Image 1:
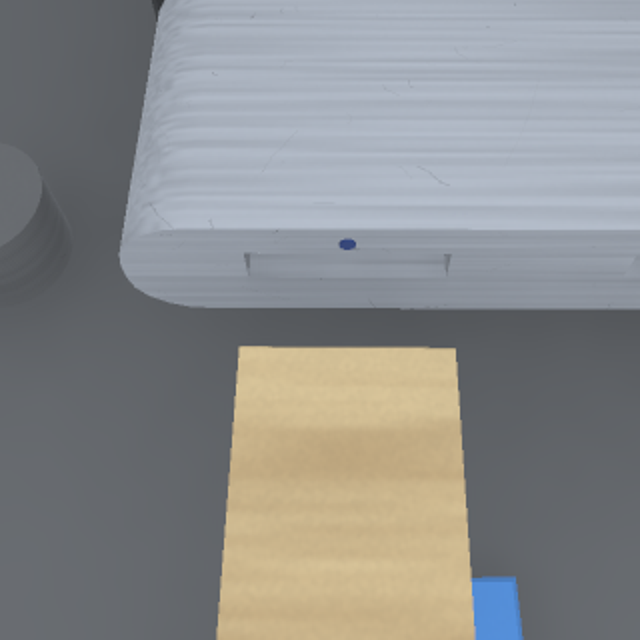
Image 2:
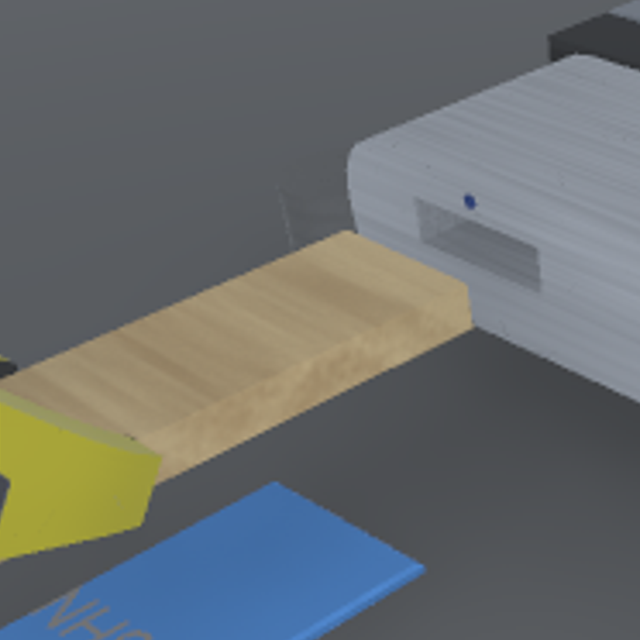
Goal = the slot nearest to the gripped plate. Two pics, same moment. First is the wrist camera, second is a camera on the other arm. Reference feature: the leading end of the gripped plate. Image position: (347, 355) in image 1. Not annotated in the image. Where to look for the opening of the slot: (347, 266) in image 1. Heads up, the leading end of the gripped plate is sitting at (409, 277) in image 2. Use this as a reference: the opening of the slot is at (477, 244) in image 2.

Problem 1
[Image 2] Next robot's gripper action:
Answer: It's lined up and straight, so guide it straight in.
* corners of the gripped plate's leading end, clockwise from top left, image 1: (239, 345), (455, 347), (449, 365), (244, 364)
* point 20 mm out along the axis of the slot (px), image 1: (347, 428)
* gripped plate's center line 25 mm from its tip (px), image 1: (346, 594)
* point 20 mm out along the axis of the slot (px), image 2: (358, 300)
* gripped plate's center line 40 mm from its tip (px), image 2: (144, 399)
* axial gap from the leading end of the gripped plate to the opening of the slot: 11.6 mm
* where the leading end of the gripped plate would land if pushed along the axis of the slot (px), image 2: (477, 245)
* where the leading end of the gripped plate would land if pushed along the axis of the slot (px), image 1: (347, 266)
